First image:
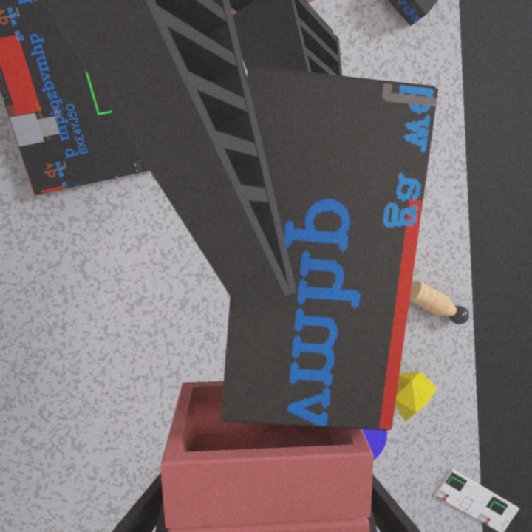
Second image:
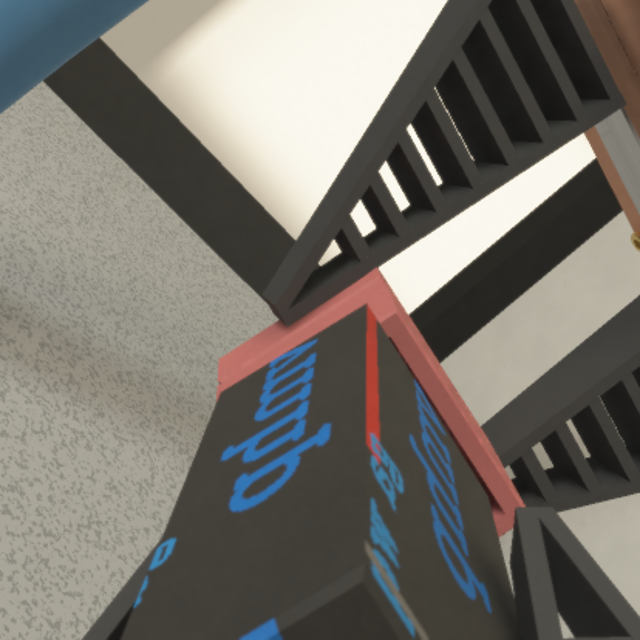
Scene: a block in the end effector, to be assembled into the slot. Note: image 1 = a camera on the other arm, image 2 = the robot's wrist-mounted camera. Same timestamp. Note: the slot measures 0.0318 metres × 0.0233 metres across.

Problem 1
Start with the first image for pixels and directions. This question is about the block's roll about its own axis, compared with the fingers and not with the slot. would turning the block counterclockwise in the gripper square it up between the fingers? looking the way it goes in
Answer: no
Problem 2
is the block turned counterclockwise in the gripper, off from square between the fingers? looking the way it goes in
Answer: yes
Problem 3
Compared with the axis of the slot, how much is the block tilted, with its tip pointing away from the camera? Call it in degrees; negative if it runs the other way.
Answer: -6
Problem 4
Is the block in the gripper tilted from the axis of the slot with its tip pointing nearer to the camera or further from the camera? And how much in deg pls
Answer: nearer, 6 degrees
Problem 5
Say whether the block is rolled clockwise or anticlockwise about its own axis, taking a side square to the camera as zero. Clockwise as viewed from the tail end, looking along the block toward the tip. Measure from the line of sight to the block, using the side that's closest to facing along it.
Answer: anticlockwise
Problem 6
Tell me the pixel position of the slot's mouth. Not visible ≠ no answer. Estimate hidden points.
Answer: (264, 412)
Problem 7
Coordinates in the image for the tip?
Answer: (298, 400)
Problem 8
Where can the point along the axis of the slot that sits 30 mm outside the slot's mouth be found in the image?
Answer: (262, 271)
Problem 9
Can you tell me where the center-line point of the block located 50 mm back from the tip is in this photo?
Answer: (324, 150)
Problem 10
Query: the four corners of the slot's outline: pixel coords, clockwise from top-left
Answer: (192, 387), (329, 381), (354, 444), (178, 452)
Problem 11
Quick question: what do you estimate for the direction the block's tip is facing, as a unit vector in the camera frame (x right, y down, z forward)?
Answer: [-0.09, 0.99, 0.14]
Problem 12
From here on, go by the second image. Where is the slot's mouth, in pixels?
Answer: (378, 474)
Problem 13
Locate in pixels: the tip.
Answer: (355, 442)
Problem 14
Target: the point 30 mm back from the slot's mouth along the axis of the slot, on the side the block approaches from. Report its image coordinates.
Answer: (420, 619)
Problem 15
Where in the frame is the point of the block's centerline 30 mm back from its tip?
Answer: (351, 574)
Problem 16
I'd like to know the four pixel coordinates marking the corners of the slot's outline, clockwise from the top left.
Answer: (244, 433), (390, 336), (505, 513), (367, 609)
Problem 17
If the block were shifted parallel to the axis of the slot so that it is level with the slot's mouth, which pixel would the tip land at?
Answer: (353, 433)
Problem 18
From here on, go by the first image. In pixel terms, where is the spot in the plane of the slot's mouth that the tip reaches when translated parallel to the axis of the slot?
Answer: (298, 411)
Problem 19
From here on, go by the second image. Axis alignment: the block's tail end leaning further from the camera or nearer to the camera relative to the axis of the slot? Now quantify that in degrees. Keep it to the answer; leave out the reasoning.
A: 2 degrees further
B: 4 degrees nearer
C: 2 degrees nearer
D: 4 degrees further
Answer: B
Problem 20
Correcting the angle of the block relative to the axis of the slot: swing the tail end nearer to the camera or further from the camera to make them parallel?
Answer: further
